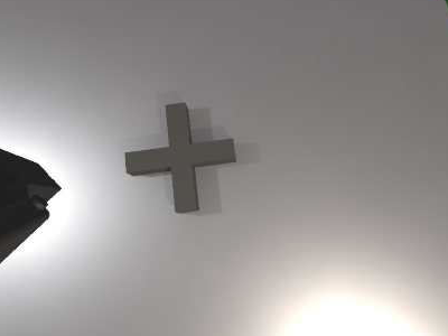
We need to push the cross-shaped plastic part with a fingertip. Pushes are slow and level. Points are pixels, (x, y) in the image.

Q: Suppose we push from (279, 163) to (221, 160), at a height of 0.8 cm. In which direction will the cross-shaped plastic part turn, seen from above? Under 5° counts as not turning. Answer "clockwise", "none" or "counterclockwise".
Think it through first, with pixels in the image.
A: In the image, it goes mostly left.
The center of mass is at (182, 157).
The push's line passes through the center of mass.
Pushing left, through the center of mass, slides it with almost no turn.
Answer: none
